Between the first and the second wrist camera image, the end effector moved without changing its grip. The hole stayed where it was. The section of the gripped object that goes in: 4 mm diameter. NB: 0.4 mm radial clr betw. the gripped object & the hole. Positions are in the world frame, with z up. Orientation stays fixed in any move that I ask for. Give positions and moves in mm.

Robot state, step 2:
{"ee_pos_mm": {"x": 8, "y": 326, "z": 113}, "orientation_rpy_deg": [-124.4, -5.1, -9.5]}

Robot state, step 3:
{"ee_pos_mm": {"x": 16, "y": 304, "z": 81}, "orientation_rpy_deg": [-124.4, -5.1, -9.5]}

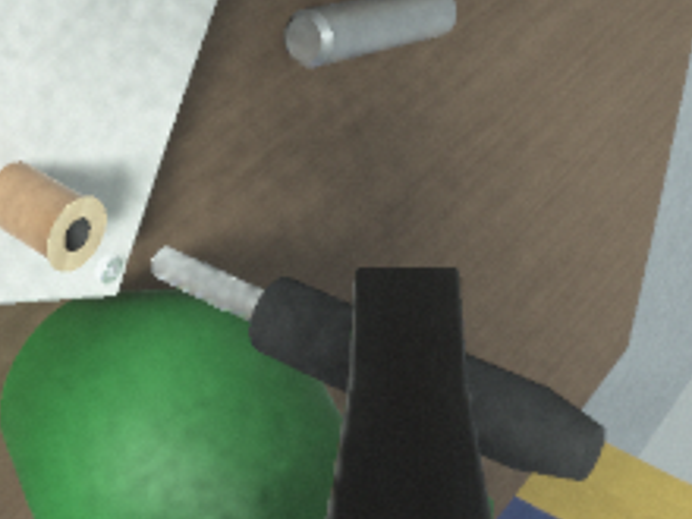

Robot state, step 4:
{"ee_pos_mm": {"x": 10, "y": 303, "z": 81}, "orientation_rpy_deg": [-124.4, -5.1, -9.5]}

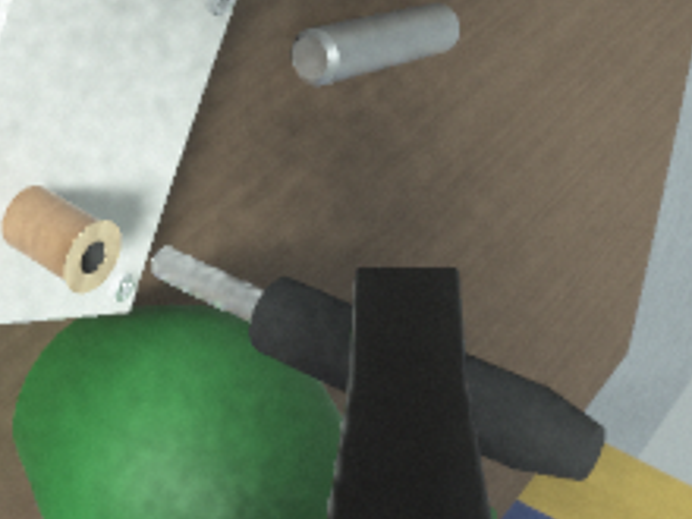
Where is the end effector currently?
{"x": 10, "y": 303, "z": 81}
